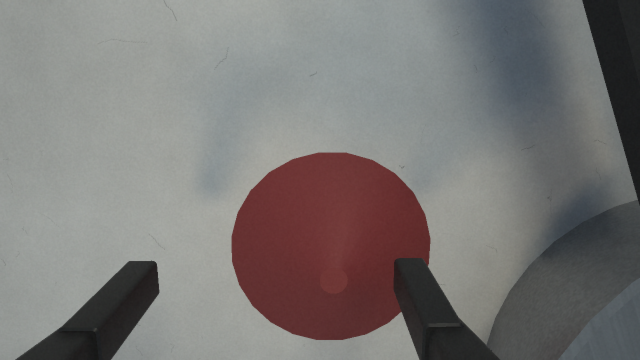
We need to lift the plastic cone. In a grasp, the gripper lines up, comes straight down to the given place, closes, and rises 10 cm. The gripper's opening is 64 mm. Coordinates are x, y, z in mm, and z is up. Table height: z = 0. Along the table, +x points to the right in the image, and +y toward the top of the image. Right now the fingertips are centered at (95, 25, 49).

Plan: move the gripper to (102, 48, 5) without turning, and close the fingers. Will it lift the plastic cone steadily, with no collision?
No.

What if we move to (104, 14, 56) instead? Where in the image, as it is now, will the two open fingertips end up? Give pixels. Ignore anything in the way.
(184, 325) and (428, 323)

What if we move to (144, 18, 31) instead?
(335, 273) and (538, 270)

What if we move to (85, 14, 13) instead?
(164, 264) and (346, 262)

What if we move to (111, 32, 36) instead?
(223, 238) and (438, 236)

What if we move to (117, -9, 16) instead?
(256, 326) and (434, 324)
